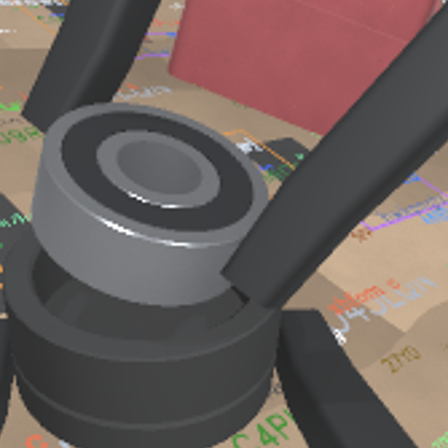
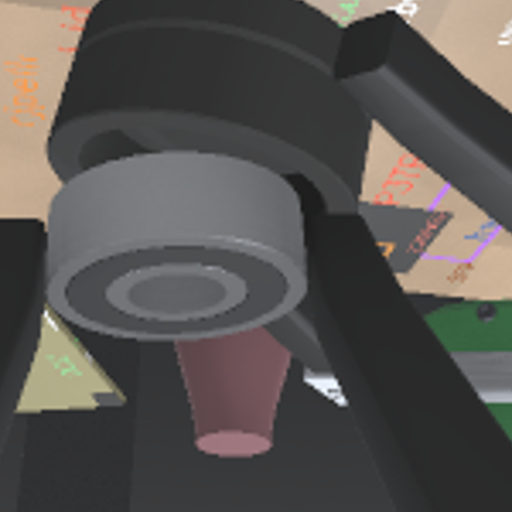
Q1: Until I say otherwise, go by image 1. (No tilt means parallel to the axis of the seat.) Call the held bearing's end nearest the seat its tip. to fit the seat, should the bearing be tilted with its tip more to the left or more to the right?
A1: right
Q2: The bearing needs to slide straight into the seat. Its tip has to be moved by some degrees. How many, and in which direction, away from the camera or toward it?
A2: 6 degrees, toward the camera.
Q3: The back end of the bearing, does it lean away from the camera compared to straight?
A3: No
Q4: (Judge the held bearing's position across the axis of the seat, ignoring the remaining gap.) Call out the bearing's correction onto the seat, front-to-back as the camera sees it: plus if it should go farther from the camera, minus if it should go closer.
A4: -3.1 mm
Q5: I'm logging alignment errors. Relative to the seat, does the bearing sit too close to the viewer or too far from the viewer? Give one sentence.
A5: It sits too far from the viewer.
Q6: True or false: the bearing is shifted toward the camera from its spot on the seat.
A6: False
